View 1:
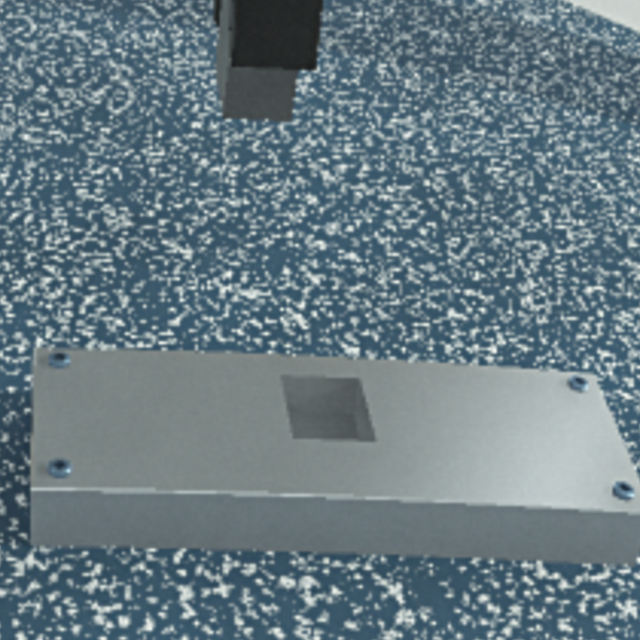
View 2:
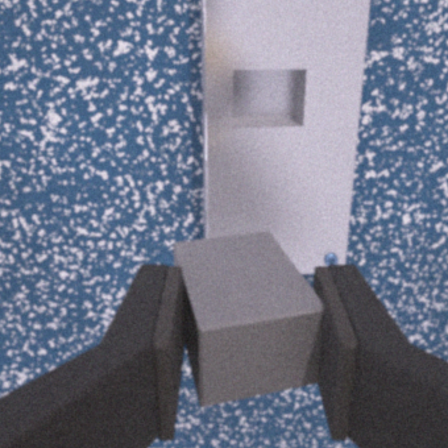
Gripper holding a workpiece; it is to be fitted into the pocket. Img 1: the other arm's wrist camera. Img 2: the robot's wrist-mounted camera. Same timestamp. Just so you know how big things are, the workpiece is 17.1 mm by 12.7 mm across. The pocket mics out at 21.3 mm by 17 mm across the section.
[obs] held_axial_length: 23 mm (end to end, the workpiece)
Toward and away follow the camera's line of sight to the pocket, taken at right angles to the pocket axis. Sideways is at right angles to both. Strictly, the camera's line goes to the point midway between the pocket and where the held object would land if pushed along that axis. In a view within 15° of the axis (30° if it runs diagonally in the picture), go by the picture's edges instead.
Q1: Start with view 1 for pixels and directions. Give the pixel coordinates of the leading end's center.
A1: [252, 96]
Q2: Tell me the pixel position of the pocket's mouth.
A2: [327, 407]
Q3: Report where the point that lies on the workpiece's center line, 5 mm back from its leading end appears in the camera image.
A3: [254, 74]
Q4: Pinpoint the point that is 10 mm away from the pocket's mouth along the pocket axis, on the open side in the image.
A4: [334, 367]
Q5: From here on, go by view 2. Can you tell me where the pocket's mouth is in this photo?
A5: [269, 98]
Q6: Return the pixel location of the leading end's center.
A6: [221, 267]
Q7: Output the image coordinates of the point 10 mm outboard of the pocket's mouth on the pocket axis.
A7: [276, 106]
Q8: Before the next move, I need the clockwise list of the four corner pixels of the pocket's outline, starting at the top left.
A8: [233, 69], [306, 68], [303, 126], [232, 128]
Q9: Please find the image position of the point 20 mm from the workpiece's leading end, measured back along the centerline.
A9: [256, 344]
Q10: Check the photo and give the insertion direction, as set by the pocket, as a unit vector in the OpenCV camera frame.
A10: [-0.11, -0.31, 0.94]
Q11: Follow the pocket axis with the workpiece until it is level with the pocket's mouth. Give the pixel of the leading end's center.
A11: [201, 161]
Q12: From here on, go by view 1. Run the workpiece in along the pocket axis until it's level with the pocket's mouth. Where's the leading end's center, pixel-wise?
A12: [228, 347]
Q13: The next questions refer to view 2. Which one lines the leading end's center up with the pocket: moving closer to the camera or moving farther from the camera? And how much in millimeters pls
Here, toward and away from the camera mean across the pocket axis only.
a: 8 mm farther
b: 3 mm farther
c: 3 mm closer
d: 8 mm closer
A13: d
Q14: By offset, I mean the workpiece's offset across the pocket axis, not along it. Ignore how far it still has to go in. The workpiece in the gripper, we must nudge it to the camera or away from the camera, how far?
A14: To the camera, 8 mm.
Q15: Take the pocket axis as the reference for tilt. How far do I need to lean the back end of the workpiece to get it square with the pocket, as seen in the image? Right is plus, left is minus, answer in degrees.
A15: -7°
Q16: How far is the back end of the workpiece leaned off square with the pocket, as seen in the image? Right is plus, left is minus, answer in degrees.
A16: 7°
